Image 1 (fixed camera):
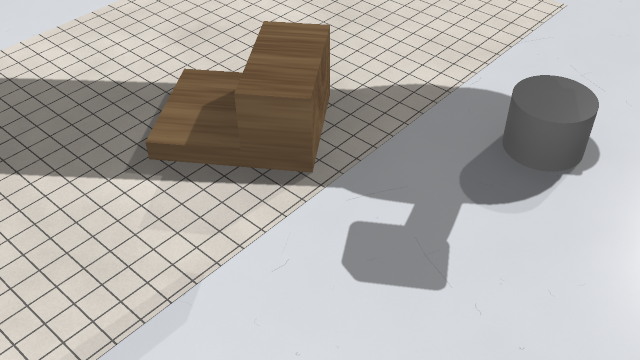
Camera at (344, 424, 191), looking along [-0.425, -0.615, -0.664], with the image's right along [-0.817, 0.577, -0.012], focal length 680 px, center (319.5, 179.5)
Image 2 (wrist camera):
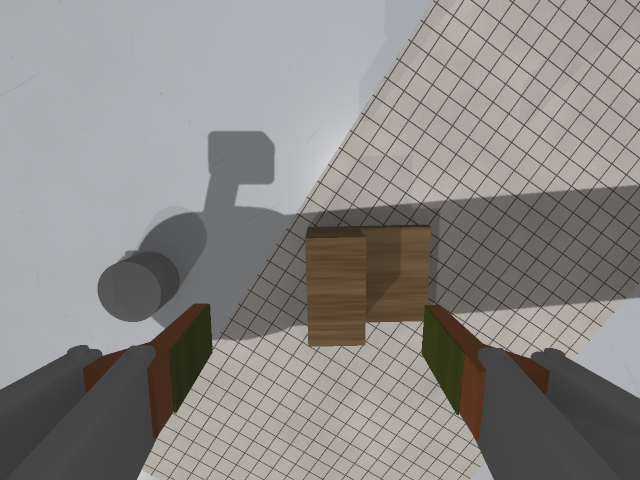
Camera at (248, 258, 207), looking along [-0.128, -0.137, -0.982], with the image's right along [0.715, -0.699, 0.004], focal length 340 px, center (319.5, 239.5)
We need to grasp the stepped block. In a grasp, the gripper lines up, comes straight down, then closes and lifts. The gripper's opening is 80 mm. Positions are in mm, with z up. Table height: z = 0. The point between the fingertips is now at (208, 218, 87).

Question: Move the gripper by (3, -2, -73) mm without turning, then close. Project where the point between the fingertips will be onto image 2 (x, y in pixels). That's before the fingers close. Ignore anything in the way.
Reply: (323, 273)

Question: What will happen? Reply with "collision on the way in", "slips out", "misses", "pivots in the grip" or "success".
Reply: success
